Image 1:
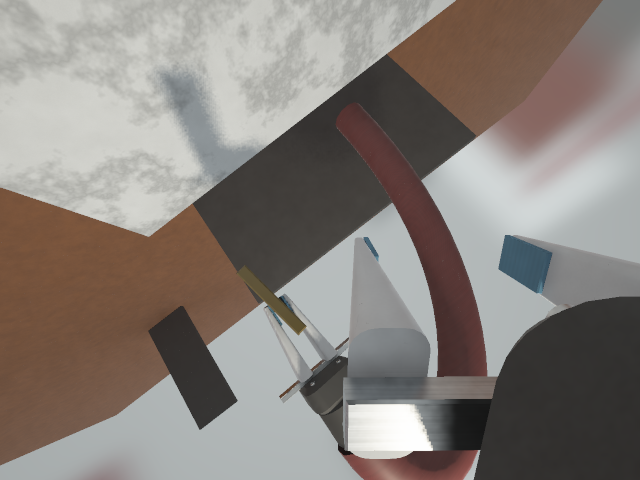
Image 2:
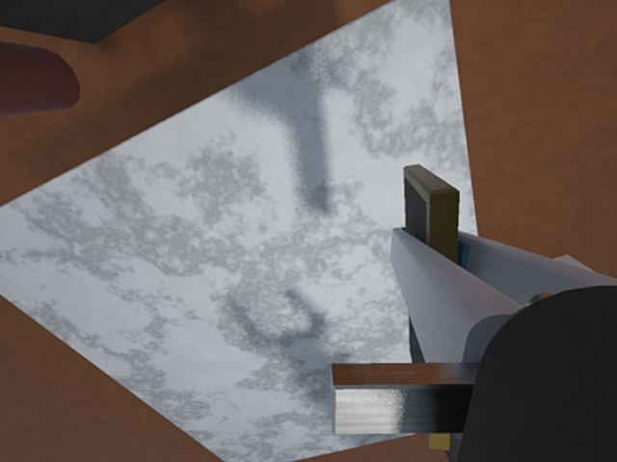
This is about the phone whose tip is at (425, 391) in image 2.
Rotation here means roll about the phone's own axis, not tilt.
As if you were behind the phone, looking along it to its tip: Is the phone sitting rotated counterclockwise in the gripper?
No
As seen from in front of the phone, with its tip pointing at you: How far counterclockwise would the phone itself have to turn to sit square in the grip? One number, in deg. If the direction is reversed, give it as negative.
-11
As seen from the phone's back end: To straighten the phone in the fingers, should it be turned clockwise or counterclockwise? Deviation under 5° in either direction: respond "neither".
Counterclockwise
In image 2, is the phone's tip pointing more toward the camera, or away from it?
Away
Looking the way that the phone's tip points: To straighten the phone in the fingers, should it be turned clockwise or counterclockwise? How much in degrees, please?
Counterclockwise, 11°
